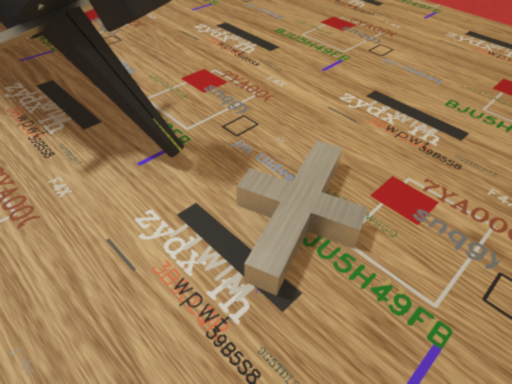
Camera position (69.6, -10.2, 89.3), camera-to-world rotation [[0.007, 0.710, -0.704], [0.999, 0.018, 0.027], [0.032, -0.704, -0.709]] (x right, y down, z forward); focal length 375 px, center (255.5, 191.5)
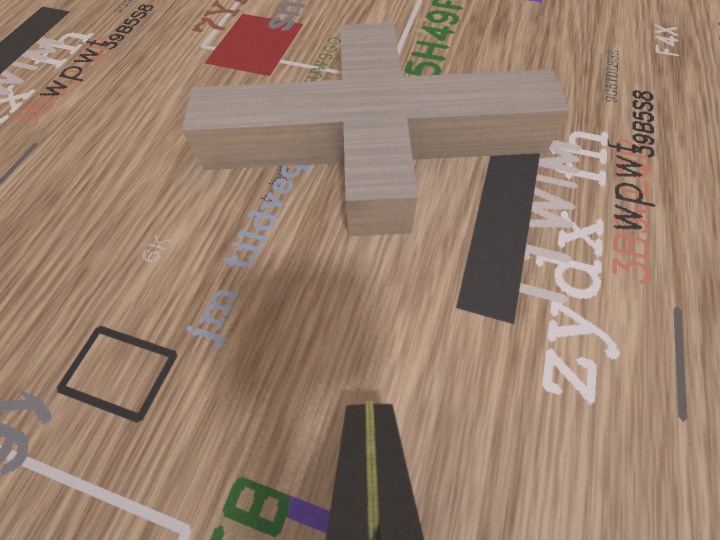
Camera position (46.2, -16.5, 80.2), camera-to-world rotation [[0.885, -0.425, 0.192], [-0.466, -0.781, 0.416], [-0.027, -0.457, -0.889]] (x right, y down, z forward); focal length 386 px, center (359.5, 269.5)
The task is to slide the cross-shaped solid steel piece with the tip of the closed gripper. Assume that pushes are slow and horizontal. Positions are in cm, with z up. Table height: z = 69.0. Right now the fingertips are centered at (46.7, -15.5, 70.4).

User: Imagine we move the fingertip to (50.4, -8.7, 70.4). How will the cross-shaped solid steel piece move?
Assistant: It slides along with almost no turn.

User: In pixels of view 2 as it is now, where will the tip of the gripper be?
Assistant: (368, 166)
